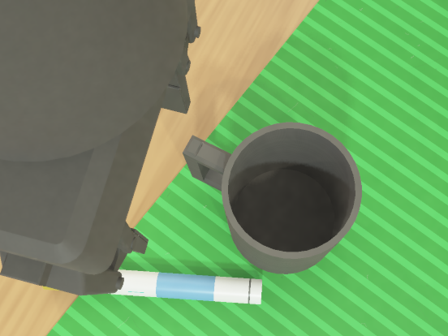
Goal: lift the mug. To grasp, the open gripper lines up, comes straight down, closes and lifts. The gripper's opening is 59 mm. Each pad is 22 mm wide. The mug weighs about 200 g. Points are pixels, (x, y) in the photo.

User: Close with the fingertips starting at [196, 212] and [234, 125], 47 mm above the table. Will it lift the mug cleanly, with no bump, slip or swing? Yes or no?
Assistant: Yes
